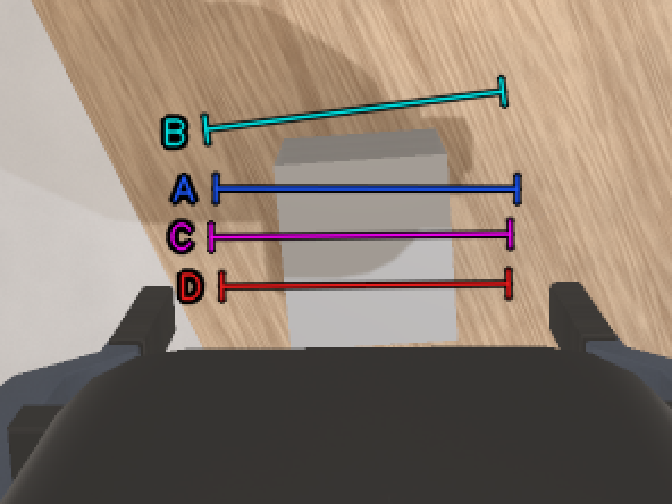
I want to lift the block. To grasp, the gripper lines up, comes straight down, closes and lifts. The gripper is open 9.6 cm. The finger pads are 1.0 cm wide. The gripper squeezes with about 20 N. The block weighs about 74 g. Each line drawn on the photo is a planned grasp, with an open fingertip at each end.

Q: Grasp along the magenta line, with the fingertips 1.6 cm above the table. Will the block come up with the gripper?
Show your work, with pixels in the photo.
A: Open fingertips: (211, 237) and (510, 234)
Way in: clear.
The fingers overlap it by 1.0 cm from their tips.
Width at the pads: 5.2 cm
Once gripped, the pads press on it head-on.
Weight: about 74 g
Center of mass: (366, 234), 0.1 cm horizontally from the middle of where it's gripped
The pads can hold that.
Answer: Yes.
